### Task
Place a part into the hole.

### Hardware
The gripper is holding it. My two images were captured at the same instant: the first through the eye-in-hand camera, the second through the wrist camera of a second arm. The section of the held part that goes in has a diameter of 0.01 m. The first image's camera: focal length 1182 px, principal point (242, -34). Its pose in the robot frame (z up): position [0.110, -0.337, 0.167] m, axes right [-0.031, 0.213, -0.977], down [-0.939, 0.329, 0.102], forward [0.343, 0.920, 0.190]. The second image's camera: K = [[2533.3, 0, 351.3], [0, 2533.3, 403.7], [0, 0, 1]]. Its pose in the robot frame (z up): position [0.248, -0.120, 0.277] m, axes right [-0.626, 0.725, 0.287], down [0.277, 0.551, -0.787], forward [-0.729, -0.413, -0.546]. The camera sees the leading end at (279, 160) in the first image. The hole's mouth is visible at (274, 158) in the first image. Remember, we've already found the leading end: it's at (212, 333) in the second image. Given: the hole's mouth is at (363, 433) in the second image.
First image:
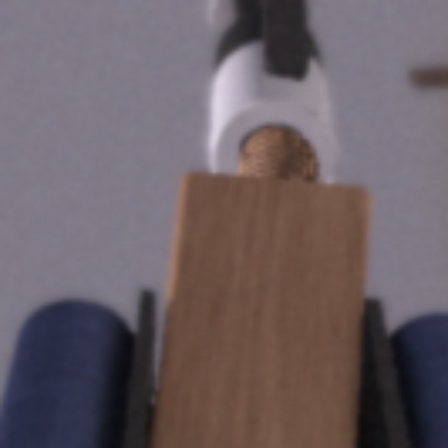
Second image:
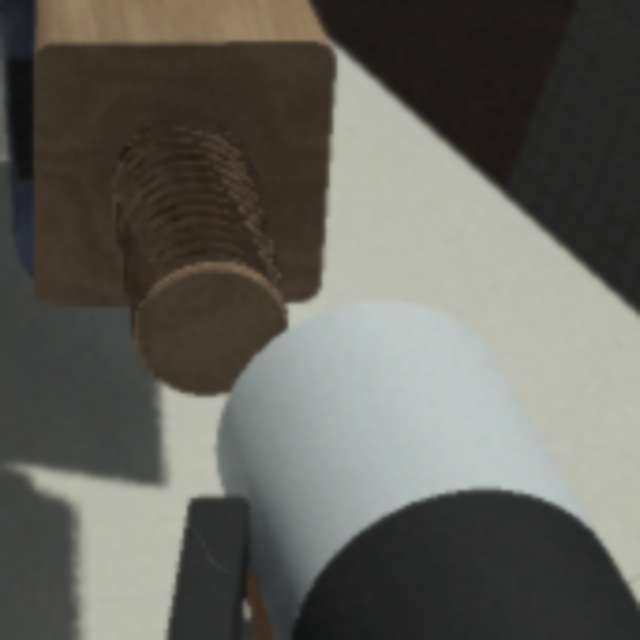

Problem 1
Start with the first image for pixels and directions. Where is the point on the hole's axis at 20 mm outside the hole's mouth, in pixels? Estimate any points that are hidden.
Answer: (279, 235)

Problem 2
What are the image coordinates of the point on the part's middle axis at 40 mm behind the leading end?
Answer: (259, 385)

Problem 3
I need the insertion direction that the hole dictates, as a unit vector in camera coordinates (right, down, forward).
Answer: [-0.01, -0.31, 0.95]

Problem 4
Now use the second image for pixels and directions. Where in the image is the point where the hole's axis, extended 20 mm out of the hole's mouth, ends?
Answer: (293, 284)

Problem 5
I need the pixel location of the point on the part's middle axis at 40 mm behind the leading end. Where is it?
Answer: (159, 54)

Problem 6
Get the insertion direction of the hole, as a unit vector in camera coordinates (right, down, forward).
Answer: [0.22, 0.47, -0.85]

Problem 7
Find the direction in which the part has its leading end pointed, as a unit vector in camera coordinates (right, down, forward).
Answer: [0.14, 0.55, -0.83]

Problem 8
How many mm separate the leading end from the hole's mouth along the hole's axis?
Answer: 13.4 mm

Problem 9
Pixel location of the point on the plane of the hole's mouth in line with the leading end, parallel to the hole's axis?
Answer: (252, 438)

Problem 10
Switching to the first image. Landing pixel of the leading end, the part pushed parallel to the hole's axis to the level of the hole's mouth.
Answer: (276, 114)

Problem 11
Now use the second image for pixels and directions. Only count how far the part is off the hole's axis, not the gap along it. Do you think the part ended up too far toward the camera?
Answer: Yes

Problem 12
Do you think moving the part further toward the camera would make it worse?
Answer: Yes

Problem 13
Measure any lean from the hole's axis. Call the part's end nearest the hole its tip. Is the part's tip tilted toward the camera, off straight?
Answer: No.

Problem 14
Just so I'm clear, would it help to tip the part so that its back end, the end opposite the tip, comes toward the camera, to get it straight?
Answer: No

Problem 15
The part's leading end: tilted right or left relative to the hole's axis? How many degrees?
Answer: Left, 6°

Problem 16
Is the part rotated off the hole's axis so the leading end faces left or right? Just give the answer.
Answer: Left

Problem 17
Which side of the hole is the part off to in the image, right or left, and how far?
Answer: Left, 6.0 mm

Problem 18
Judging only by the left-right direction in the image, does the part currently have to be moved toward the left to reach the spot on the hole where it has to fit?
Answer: No

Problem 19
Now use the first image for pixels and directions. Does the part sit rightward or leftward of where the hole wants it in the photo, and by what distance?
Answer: Rightward, 0.7 mm

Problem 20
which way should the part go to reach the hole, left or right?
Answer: left

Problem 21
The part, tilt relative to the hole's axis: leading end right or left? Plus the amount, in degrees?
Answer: Right, 5°

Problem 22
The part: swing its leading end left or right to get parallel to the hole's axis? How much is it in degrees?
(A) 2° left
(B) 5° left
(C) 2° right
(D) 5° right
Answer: B

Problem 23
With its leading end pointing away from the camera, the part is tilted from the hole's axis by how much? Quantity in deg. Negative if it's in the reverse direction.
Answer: -4
